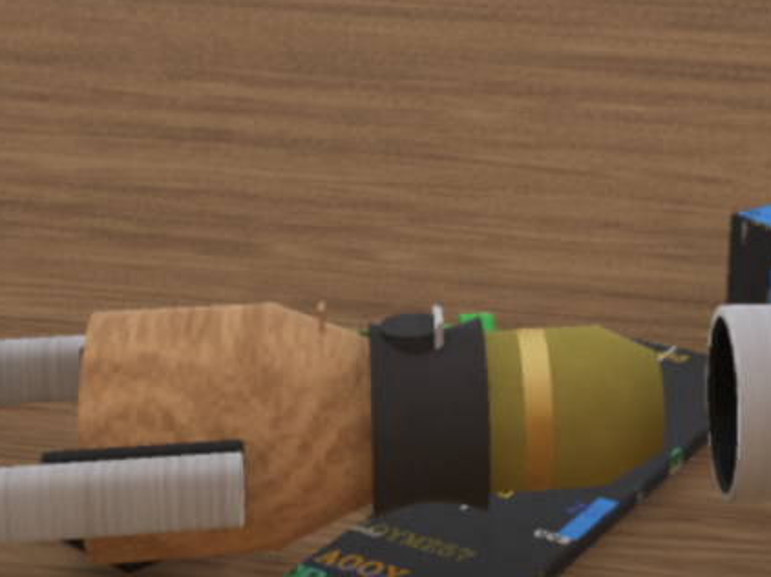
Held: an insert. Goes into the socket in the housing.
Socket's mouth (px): (722,404)
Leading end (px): (656,401)
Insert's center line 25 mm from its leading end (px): (500,411)
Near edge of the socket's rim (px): (736,403)
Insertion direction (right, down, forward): [0.99, 0.01, 0.15]
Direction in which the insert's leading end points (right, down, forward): [0.99, -0.02, 0.17]
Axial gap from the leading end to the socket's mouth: 9.2 mm
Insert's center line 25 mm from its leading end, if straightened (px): (500,405)
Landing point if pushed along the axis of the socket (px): (712,399)
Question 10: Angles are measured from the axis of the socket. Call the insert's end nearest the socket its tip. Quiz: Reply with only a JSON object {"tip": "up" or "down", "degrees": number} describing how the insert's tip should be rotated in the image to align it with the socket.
{"tip": "down", "degrees": 2}
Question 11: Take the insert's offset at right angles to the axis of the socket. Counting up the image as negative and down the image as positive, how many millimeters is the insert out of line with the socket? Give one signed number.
-0.7 mm
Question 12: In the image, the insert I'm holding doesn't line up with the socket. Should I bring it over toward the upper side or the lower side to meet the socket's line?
lower
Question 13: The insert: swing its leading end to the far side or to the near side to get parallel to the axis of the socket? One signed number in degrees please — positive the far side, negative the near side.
-1
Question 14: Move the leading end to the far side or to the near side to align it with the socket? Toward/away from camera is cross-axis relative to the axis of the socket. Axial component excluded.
Near side
